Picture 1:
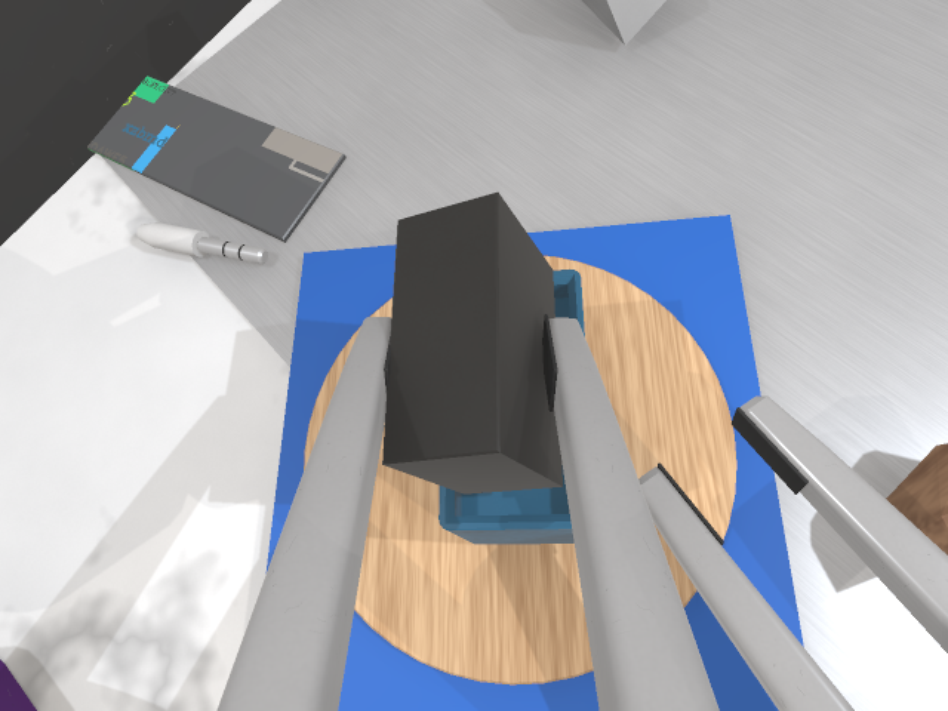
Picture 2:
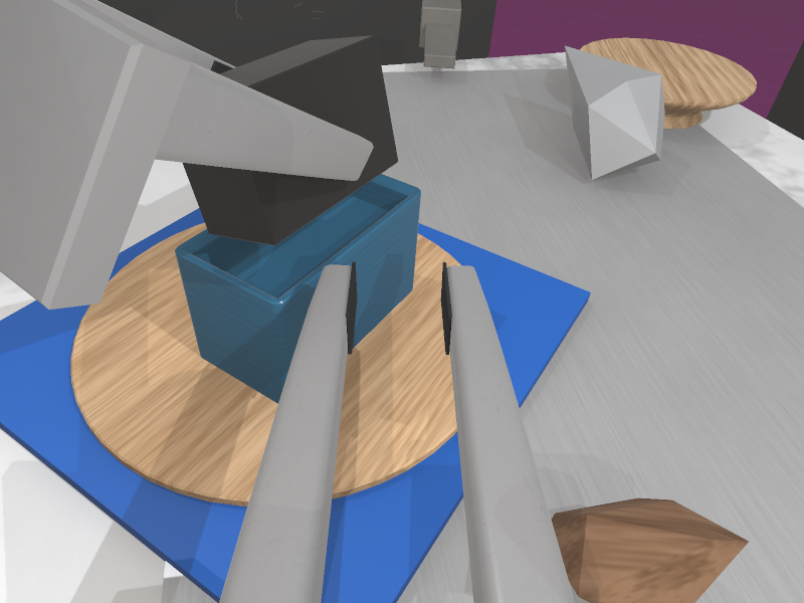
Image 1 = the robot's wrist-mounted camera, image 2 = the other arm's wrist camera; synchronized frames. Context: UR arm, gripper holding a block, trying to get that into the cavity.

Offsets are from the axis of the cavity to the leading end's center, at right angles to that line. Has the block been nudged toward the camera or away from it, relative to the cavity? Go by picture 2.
Away from it
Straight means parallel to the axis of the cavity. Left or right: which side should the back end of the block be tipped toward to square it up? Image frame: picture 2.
Right
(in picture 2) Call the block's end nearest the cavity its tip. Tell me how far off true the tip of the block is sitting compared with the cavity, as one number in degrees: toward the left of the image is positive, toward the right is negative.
-11°
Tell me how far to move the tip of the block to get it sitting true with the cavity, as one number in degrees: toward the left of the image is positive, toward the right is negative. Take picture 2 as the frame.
11°
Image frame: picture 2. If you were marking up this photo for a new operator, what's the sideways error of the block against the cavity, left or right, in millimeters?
Right, 1 mm
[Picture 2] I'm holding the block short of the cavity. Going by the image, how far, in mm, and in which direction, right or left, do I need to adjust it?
1 mm, left
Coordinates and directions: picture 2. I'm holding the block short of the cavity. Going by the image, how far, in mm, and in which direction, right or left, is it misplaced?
1 mm, right
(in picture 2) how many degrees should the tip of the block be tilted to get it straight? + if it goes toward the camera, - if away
-11°
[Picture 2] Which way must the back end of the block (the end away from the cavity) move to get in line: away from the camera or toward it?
Toward it
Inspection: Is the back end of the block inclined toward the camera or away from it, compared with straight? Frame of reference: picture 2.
The back end is inclined 11° away from the camera.
